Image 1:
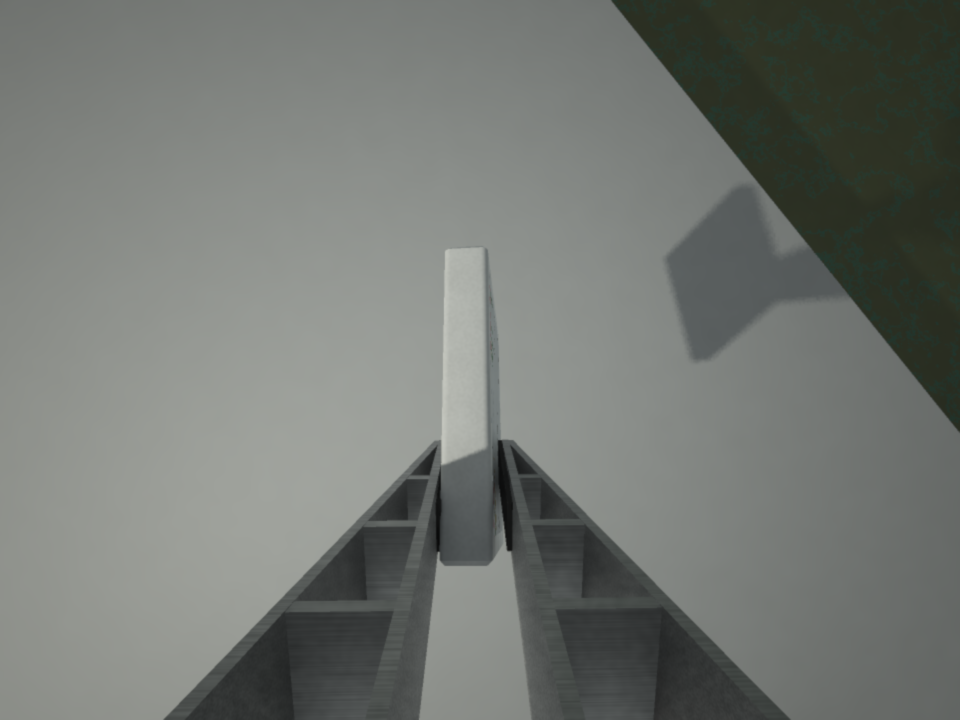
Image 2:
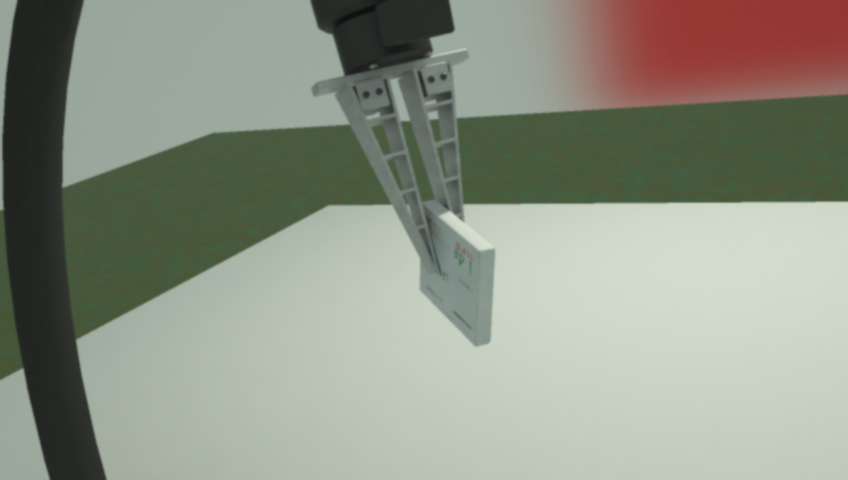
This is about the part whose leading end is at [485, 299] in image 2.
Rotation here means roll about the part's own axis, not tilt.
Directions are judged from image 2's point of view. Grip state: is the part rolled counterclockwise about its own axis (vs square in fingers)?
No
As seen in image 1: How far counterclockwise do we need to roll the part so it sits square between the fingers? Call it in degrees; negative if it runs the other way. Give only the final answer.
-5.5
